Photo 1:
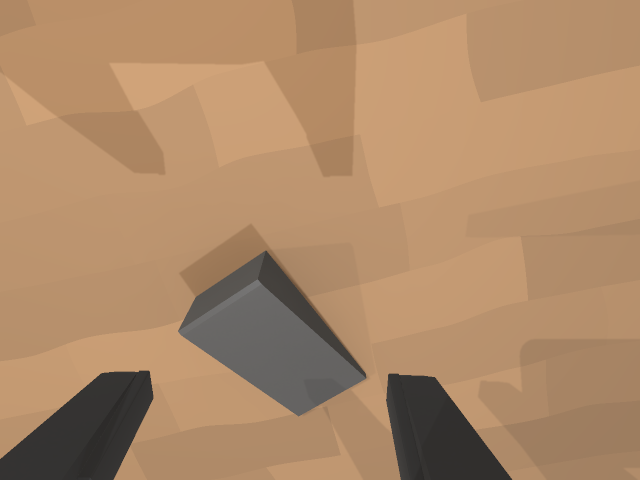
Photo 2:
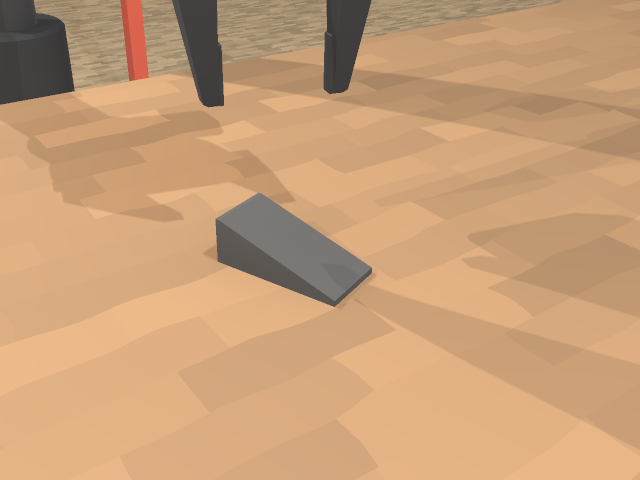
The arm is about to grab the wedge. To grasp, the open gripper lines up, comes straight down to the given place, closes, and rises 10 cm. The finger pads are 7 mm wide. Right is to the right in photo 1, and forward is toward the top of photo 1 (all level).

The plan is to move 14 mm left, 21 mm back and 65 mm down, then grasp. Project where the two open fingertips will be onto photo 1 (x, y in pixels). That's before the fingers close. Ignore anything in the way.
(184, 311) and (322, 313)

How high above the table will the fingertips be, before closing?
4 mm

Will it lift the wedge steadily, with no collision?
Yes.

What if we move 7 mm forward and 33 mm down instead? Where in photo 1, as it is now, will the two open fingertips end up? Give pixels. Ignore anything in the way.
(190, 282) and (372, 284)

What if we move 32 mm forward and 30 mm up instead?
(37, 333) and (431, 338)

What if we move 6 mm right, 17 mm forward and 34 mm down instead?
(211, 246) and (396, 248)
